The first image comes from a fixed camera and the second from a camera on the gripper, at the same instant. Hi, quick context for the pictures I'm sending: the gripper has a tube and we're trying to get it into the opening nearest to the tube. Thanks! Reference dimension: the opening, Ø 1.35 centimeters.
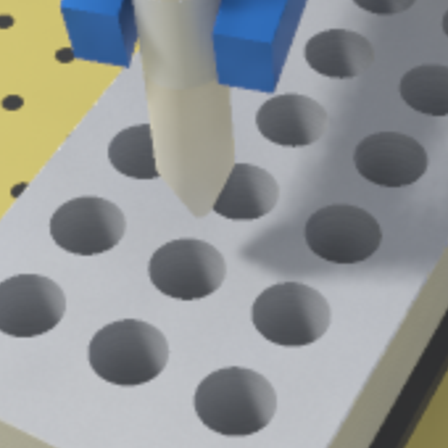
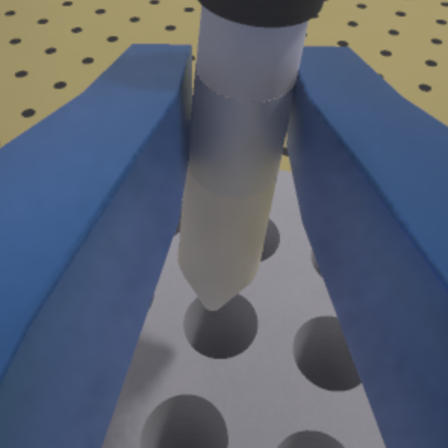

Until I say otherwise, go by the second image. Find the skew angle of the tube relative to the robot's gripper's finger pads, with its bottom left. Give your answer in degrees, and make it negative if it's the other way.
+5
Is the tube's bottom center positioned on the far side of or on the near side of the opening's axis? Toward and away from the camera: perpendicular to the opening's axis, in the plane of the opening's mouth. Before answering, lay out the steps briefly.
The second image: bottom at (212, 301), opening at (220, 322)
The first image: bottom at (200, 210), opening at (187, 268)
Let g be the gap along the axis, d the offset away from the second image's camera, and s the offset to the right in the second image
s ≈ -1.4 mm
In the second image it looks 3.1 mm out along the axis: 0.56 g + 0.83 d + 0.01 s = 3.1
In the first image it looks 9.7 mm out along the axis: 0.62 g - 0.77 d + 0.17 s = 9.7
Solving: g = 11.3 mm, d = -3.8 mm
Final answer: Near side
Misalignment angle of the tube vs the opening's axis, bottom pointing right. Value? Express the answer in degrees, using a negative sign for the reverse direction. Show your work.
Bottom at (212, 301)
50 mm back along its center line: (248, 58)
If it were straight, that would be at (211, 46)
The difference has a component of 36.6 px right
At about 7.9 px/mm, that's 36.6 / 7.9 = 4.6 mm
Its upper end leans asin(4.6 / 50) = 5° that way, so its bottom points left
Final answer: -5
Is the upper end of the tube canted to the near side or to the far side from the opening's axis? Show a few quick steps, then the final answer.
Bottom at (212, 301)
50 mm back along its center line: (248, 58)
If it were straight, that would be at (211, 46)
The difference has a component of 10.2 px to the near side
At about 4.32 px/mm, that's 10.2 / 4.32 = 2.4 mm
Its upper end leans asin(2.4 / 50) = 3° that way, so its bottom points to the far side
Final answer: Near side
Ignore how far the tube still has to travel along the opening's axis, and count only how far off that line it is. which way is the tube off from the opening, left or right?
left
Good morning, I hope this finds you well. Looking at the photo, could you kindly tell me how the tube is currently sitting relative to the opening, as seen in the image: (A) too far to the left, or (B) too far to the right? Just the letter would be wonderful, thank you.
A
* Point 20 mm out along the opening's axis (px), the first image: (187, 191)
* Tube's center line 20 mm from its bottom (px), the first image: (191, 121)
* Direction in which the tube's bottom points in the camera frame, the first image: [0.08, 0.63, 0.77]
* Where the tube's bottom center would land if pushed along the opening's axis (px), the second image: (212, 343)
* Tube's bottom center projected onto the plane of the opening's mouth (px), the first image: (200, 252)
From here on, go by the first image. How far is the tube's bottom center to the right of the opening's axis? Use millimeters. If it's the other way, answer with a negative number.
+2.2
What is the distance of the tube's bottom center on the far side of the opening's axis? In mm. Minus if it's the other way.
+3.5
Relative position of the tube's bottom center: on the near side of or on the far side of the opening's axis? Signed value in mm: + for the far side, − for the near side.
+3.5
